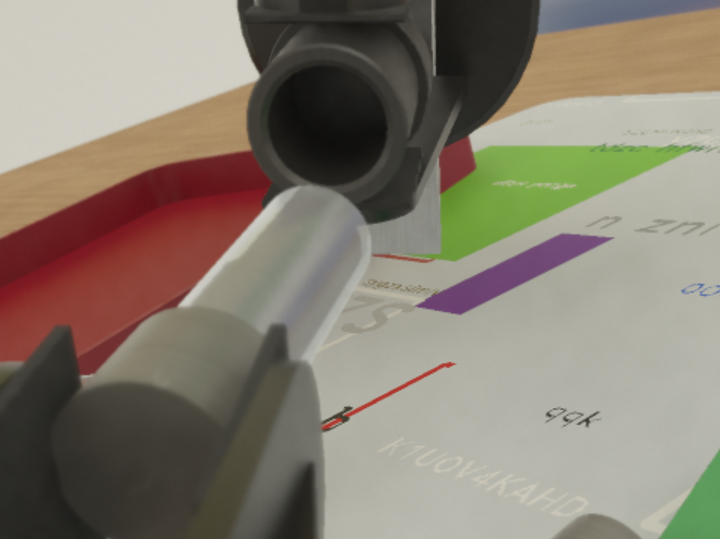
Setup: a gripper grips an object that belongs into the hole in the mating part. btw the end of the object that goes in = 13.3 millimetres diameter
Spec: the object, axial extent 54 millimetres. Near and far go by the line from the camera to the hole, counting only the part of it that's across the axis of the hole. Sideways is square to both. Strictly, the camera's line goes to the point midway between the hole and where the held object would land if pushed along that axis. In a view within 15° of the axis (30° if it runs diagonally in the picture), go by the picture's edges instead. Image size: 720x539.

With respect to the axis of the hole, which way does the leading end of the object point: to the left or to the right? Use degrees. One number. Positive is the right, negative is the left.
5.6
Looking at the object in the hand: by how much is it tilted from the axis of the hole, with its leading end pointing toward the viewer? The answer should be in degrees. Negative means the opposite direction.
5.0
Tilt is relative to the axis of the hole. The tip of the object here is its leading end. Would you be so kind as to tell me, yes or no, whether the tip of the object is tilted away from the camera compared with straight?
No
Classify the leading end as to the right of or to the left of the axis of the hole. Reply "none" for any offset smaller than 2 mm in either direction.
Right
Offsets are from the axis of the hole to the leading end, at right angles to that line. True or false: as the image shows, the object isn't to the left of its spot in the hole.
True
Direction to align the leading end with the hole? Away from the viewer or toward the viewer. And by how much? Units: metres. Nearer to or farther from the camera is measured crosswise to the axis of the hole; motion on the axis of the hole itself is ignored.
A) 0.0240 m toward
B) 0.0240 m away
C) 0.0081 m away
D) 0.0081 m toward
D
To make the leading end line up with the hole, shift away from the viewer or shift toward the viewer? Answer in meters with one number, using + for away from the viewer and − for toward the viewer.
-0.0081
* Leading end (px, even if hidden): [317, 238]
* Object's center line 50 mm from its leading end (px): [164, 448]
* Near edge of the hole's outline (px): [351, 73]
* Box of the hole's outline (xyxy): [266, 67, 386, 187]
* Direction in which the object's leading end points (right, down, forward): [0.13, -0.50, 0.86]
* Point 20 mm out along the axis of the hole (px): [305, 170]
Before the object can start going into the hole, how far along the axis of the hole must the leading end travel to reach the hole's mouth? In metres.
Unclear when looking along the axis: probably 0.0080 to 0.0250 m. A side view would settle it.
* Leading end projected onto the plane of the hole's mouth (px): [332, 200]
